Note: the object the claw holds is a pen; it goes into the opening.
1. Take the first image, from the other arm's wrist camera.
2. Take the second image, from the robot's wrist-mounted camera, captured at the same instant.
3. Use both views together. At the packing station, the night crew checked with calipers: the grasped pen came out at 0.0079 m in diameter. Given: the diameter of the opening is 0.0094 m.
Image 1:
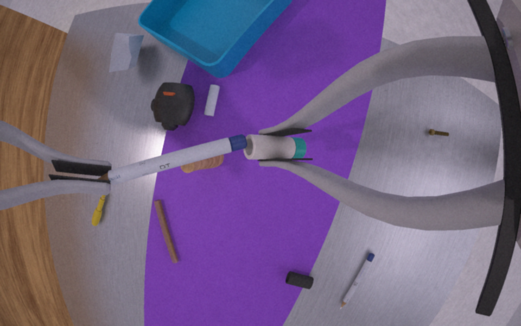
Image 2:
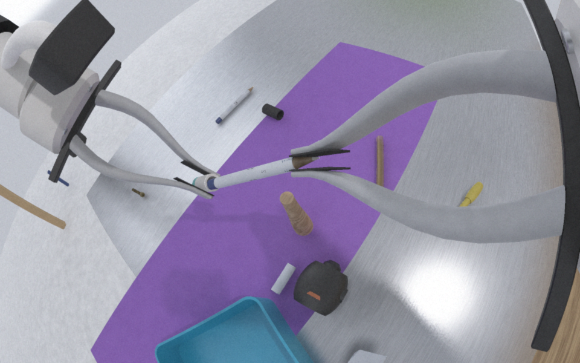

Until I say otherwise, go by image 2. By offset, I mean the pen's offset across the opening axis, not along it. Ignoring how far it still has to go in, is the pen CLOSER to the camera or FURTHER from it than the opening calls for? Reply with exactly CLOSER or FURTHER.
CLOSER

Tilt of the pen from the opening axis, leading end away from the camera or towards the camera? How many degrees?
Towards, 20°

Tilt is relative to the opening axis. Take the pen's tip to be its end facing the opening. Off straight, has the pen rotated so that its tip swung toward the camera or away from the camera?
Toward the camera

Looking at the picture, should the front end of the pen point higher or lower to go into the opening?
higher

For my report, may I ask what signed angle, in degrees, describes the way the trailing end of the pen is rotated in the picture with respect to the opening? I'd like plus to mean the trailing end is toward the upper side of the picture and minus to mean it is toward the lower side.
+5°
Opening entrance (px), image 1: [248, 146]
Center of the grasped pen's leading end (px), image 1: [245, 140]
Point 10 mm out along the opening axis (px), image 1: [231, 146]
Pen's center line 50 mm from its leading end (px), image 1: [153, 165]
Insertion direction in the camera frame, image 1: [0.86, -0.01, 0.51]
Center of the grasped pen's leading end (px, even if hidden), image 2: [210, 184]
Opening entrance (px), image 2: [212, 182]
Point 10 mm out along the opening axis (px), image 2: [217, 181]
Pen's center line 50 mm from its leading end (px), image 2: [261, 171]
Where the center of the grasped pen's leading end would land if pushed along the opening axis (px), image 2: [209, 185]
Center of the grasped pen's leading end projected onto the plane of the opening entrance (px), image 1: [250, 141]

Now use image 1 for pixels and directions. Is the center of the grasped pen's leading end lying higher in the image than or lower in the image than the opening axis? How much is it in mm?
Higher, 3.2 mm

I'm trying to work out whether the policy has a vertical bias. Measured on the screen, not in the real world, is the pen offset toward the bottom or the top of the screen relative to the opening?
Top

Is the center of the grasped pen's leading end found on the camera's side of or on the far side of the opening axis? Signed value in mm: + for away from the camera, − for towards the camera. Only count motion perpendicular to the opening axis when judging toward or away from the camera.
-1.7

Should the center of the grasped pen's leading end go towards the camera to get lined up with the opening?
No
